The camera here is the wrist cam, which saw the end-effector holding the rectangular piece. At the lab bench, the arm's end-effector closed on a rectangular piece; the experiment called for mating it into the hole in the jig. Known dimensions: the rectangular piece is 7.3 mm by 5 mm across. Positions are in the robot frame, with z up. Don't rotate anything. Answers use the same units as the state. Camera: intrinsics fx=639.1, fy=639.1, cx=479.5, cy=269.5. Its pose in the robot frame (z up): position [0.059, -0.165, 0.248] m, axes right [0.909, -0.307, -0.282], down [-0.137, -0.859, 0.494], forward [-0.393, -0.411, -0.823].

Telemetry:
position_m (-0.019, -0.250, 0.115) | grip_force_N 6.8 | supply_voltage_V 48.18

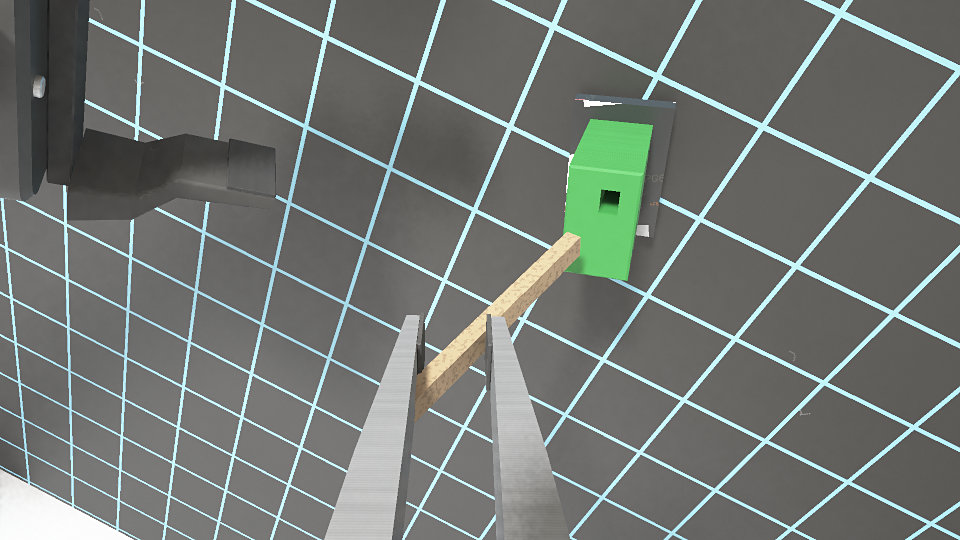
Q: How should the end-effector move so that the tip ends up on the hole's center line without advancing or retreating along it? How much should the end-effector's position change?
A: (0.012, 0.008, 0.000)
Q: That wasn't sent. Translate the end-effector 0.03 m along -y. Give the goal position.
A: (-0.019, -0.280, 0.115)
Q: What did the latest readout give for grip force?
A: 6.8 N
